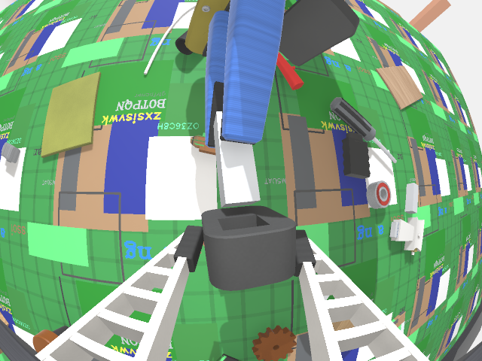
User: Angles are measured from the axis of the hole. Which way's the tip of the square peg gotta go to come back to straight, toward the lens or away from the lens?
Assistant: Away
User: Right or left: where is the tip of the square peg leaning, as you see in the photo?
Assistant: right
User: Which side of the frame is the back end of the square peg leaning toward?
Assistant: Left
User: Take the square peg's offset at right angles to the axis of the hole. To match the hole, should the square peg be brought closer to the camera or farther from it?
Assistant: Closer
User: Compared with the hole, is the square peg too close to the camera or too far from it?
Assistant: Too far
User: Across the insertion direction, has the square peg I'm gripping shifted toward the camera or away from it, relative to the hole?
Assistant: It has shifted away from the camera.
